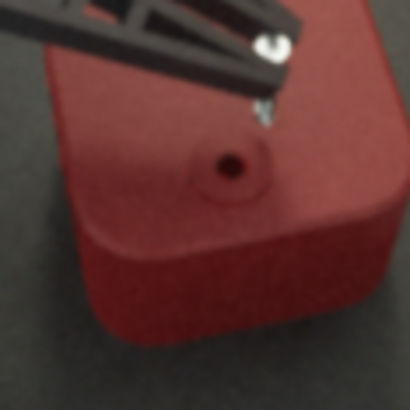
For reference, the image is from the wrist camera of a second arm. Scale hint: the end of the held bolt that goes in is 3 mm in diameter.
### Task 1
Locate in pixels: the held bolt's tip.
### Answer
(265, 116)

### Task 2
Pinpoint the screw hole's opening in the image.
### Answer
(231, 164)

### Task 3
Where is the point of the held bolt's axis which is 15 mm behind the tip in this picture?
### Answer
(272, 55)

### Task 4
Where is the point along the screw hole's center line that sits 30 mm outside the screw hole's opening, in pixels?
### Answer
(237, 47)

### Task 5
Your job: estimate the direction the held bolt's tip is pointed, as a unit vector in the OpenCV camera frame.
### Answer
[-0.03, 0.53, 0.85]

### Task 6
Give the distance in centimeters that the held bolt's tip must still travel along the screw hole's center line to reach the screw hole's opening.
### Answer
0.24 cm

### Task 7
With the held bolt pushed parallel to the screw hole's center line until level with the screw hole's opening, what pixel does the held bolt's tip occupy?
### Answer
(264, 124)

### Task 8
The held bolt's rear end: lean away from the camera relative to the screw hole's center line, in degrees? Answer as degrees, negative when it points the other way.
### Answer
3

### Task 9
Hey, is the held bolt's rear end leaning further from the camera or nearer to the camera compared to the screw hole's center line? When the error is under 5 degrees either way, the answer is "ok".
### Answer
ok

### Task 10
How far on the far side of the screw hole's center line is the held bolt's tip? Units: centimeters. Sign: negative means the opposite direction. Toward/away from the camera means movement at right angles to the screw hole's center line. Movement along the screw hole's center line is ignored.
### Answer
0.71

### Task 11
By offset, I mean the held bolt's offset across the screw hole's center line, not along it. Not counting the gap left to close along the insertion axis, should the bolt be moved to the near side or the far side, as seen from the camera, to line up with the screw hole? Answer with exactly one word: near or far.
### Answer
near

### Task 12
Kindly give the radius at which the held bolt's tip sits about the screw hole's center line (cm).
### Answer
0.83 cm
